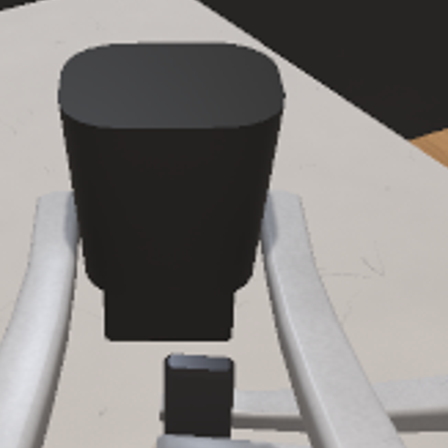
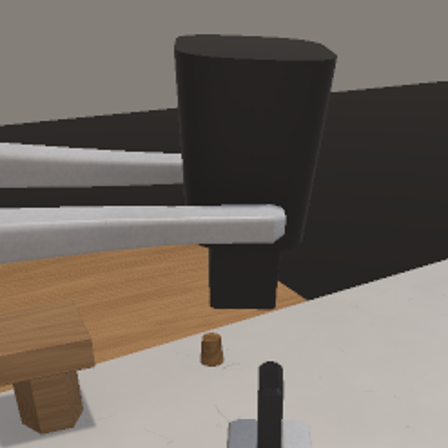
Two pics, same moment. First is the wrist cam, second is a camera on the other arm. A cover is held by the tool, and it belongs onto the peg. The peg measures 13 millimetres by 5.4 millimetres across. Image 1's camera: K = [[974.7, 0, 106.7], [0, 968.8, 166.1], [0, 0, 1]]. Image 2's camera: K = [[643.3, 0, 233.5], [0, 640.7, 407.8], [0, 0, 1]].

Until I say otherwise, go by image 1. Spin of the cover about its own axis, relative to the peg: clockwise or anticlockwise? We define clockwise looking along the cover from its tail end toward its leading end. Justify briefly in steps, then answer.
Across its leading end, its midline runs from (105, 315) to (229, 315)
Matched to the peg, that would run from (106, 312) to (229, 318)
So it's rolled about 5° anticlockwise
So: Anticlockwise
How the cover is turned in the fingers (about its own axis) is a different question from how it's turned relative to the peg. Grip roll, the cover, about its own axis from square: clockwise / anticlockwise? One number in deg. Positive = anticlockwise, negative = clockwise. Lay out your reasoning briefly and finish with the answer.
Across its leading end, its midline runs from (105, 315) to (229, 315)
Square in the fingers, that would run from (105, 315) to (229, 315)
So it's rolled about 0°
So: 0
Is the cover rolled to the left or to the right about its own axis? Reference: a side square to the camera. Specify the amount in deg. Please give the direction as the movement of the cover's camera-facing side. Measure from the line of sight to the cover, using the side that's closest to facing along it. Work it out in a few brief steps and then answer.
Across its leading end, its midline runs from (105, 315) to (229, 315)
Square to the camera, that would run from (105, 314) to (229, 316)
So it's rolled about 2° to the right
So: 2° right
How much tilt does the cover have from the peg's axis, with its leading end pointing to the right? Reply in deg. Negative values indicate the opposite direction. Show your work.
Leading end at (167, 315)
30 mm back along its center line: (169, 162)
If it were straight, that would be at (168, 168)
The difference has a component of 0.2 px to the right
At about 6.79 px/mm, that's 0.2 / 6.79 = 0.0 mm
Its tail end leans asin(0.0 / 30) = 0° that way
So: 0
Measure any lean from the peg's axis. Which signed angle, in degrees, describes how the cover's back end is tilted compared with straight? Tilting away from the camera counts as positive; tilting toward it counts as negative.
+3°
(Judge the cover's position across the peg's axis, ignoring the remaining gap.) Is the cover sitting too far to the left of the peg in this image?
Yes
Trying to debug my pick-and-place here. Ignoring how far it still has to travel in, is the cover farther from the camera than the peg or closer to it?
Closer
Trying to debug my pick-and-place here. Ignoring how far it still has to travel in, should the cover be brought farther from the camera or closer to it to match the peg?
Farther
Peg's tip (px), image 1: (199, 362)
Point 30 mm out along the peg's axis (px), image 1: (203, 234)
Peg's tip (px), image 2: (270, 374)
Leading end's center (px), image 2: (240, 287)
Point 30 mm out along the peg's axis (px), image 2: (275, 239)
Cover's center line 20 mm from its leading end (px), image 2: (245, 189)
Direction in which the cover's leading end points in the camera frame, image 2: [-0.04, 0.81, 0.58]
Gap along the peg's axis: 17.8 mm
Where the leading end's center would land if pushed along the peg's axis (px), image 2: (240, 361)
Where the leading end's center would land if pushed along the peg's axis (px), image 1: (167, 388)
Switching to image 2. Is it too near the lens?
No
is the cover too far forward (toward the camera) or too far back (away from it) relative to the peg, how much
too far back, 5.4 mm
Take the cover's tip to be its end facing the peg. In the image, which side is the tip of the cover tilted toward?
Left
